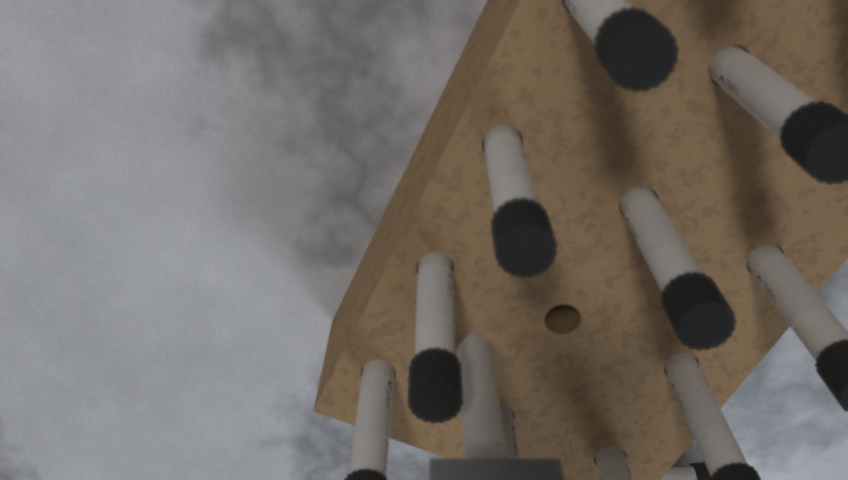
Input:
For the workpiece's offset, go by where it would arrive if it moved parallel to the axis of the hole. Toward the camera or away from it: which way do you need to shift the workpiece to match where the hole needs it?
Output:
Away
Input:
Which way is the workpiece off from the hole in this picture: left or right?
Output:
left
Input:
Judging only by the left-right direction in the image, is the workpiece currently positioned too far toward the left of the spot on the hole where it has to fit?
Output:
Yes
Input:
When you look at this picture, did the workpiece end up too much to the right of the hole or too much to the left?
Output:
left
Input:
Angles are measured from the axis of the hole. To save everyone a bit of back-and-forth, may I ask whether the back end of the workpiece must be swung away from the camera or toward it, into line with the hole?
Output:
Away
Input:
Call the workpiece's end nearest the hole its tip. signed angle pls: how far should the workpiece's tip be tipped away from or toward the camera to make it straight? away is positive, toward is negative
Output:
-3°
